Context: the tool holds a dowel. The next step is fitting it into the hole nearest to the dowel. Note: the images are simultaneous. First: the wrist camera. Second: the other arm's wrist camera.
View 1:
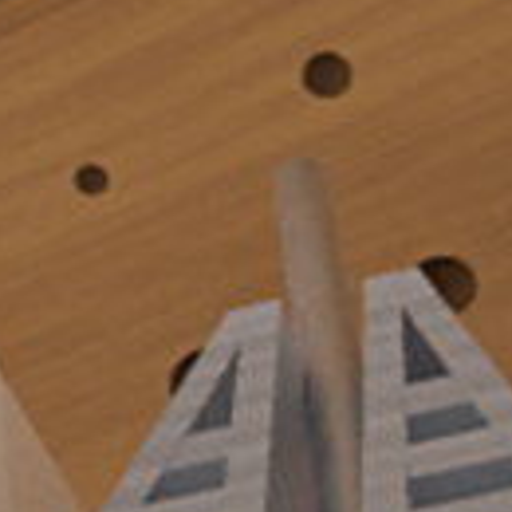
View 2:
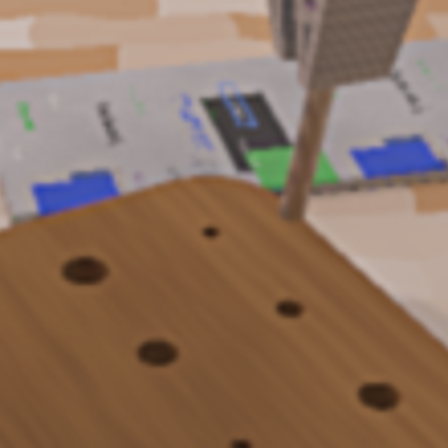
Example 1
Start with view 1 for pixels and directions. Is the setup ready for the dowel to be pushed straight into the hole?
Not yet. Swing the dowel's tail end 6° to the left and 7° further from the camera, pivoting on its leading end. Move the dowel 2 mm to the right. Then guide it straight in.
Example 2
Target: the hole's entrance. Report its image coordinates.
(327, 75)
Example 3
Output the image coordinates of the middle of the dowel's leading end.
(300, 177)
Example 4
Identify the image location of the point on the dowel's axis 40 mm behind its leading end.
(351, 485)
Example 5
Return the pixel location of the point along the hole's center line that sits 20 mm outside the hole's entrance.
(323, 207)
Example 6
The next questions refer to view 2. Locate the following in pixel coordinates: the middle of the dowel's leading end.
(291, 216)
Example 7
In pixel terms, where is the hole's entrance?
(289, 308)
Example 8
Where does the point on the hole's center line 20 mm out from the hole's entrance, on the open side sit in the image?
(296, 198)
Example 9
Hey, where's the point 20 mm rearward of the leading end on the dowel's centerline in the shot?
(316, 109)
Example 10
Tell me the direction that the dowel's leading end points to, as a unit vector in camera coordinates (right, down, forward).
[-0.12, 0.85, 0.51]
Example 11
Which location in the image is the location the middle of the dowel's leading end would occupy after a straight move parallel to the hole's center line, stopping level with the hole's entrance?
(286, 301)
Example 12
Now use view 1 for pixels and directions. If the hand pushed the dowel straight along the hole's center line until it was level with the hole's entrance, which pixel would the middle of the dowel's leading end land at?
(305, 77)
